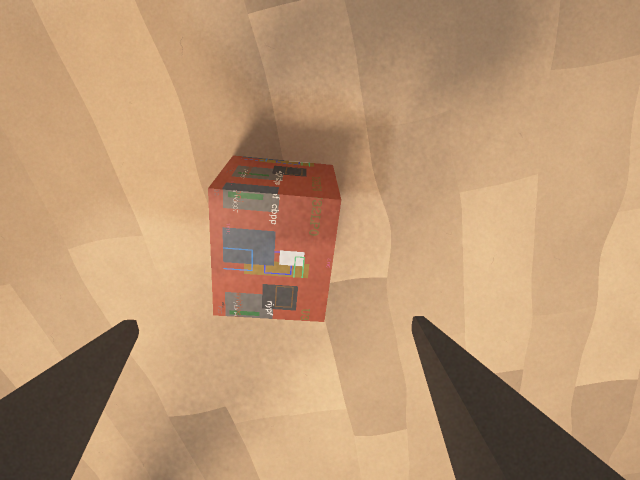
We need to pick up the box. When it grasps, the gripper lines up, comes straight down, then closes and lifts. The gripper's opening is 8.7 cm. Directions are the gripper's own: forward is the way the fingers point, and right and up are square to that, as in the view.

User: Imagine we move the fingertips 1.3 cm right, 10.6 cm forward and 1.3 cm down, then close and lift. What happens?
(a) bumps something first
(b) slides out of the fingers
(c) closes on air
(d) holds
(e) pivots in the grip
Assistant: a

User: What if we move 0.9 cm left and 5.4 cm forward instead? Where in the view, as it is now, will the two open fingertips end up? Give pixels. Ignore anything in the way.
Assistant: (167, 245) and (361, 244)

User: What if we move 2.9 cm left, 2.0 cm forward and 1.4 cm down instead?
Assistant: (91, 319) and (320, 317)
